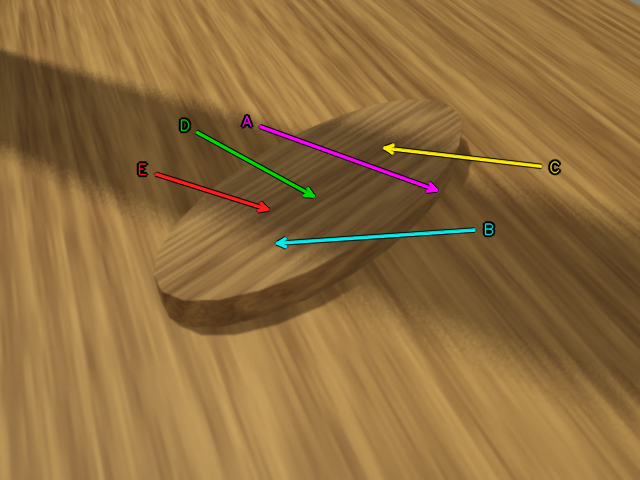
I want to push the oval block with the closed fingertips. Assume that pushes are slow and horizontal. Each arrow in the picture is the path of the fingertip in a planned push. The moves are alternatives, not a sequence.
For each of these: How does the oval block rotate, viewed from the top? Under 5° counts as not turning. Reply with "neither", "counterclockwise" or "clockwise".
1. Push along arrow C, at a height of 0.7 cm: counterclockwise
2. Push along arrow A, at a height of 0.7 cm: clockwise
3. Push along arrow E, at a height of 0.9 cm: counterclockwise
